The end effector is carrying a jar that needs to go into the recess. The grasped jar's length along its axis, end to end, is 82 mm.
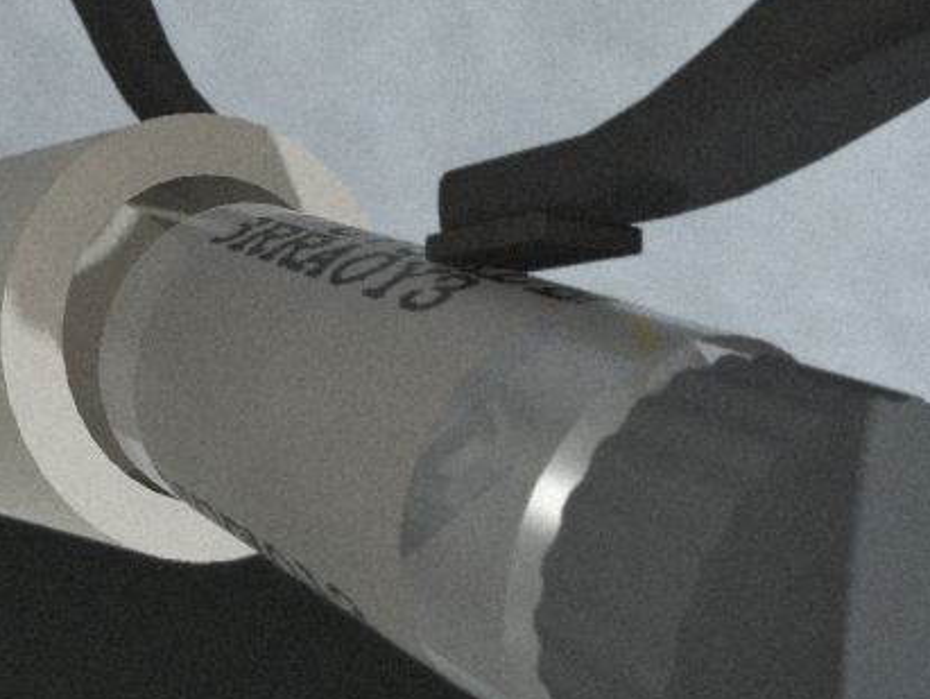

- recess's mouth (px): [216, 341]
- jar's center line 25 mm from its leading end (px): [358, 410]
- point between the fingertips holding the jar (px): [471, 486]
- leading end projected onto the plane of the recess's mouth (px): [220, 352]
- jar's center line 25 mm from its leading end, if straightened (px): [366, 356]

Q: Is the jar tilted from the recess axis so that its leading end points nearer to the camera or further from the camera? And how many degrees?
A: 1° further

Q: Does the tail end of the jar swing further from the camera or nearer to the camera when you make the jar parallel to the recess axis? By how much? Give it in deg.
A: 1° further

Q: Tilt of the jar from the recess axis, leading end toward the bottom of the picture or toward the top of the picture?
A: up

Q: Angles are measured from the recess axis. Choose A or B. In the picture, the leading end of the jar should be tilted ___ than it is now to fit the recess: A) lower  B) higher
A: A

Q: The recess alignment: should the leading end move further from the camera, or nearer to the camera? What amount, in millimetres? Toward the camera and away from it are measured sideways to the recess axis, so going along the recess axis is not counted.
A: 0.5 mm nearer
